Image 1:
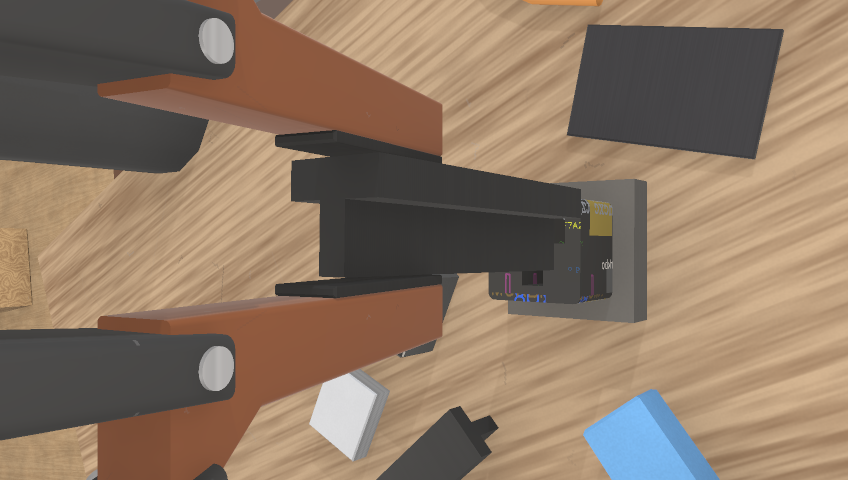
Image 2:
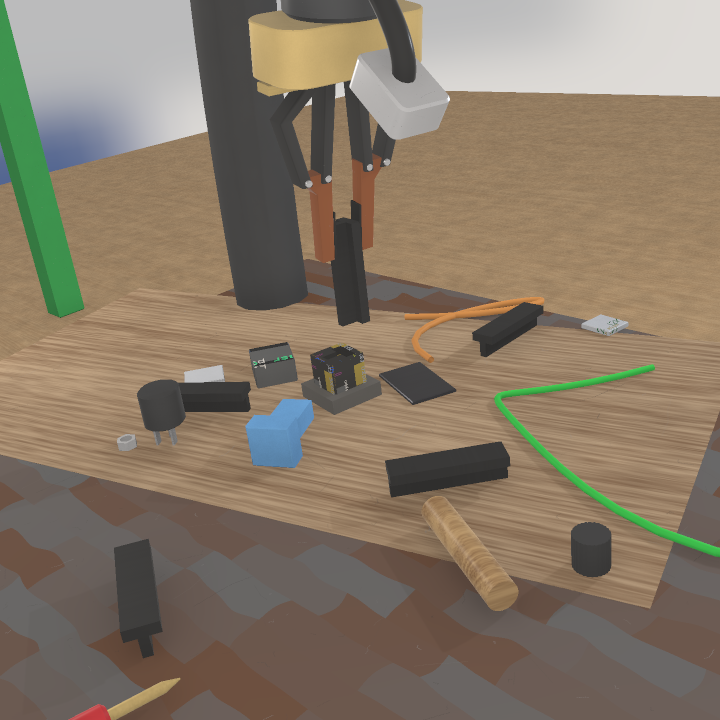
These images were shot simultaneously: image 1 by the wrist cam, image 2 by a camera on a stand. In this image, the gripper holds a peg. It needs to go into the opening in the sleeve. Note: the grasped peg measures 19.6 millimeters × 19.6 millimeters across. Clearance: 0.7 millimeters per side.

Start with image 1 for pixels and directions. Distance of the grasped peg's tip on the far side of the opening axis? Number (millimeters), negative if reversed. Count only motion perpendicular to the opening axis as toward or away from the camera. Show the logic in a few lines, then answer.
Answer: Image 1: tip at (543, 230), opening at (532, 250)
Image 2: tip at (351, 321), opening at (336, 353)
Let g be the gap along the axis, d the offset away from image 1's camera, and s the offset downward in image 1
s ≈ -5.6 mm
In image 1 it looks -2.9 mm out along the axis: 0.47 g + 0.88 d + 0.02 s = -2.9
In image 2 it looks 21.8 mm out along the axis: 0.91 g + 0.35 d - 0.2 s = 21.8
Solving: g = 30.1 mm, d = -19.3 mm
=> -19.3
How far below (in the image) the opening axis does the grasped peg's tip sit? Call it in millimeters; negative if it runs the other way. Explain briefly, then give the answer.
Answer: Tip at (543, 230), opening at (532, 250)
Gap along the axis ≈ 29.9 mm
Pushed straight in, it lands at (592, 232)
Its miss has a component of 19.1 px toward the top of the picture
Scale that way ≈ 3.44 px/mm
Offset = 19.1 / 3.44 = 5.6 mm
=> -5.6
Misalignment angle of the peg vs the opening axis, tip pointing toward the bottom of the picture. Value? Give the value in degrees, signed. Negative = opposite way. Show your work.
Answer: Tip at (543, 230)
50 mm back along its center line: (423, 222)
If it were straight, that would be at (423, 225)
The difference has a component of 3.1 px toward the top of the picture
At about 5.25 px/mm, that's 3.1 / 5.25 = 0.6 mm
Its tail end leans asin(0.6 / 50) = 1° that way, so its tip points toward the bottom of the picture
=> 1
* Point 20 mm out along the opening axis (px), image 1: (498, 251)
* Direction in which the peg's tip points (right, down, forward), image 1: [0.60, 0.02, 0.80]
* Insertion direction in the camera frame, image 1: [0.60, 0.01, 0.80]
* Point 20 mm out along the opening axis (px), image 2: (333, 329)
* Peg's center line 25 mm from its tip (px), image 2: (347, 289)
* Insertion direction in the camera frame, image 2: [0.11, 0.90, 0.41]
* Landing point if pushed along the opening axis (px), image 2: (356, 358)
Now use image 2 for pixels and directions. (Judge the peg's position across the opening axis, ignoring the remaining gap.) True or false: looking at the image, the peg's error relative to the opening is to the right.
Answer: True
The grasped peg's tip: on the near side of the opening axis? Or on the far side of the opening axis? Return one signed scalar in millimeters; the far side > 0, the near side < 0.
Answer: -13.4
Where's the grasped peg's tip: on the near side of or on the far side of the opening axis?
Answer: Near side
